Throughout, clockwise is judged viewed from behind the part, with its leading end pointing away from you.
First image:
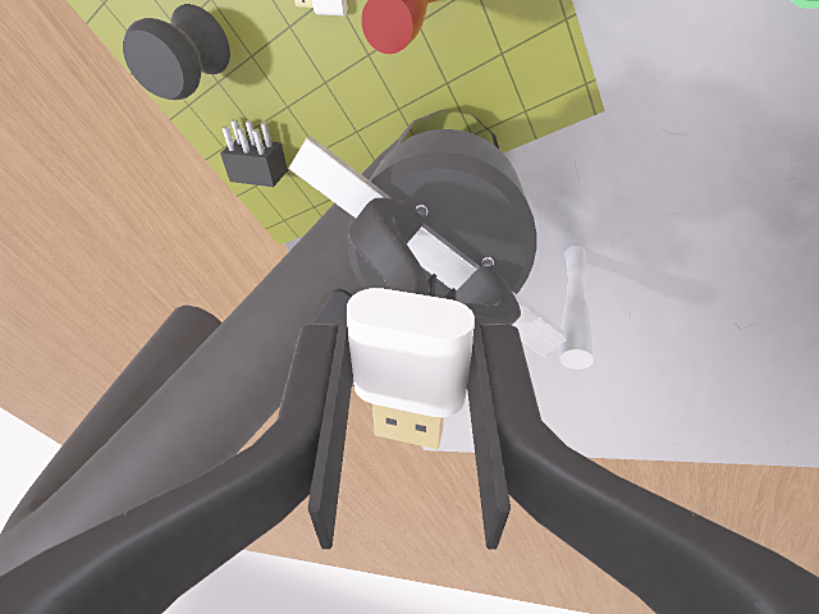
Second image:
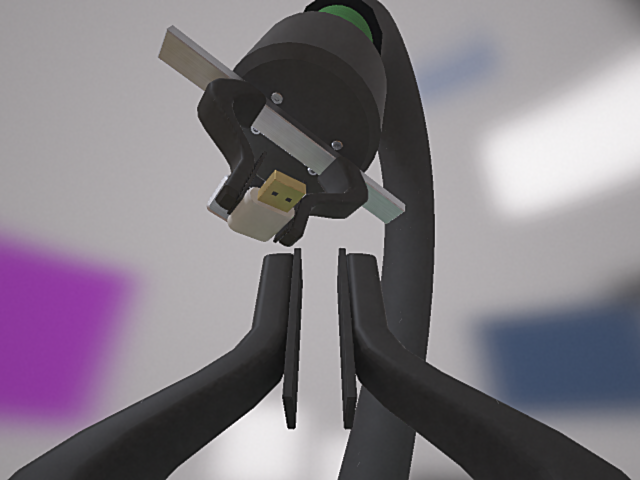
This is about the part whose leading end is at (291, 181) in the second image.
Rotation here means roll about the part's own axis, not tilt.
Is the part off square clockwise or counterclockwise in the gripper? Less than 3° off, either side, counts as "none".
clockwise
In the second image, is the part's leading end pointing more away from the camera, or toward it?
toward
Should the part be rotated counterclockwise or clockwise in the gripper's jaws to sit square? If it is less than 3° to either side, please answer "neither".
counterclockwise
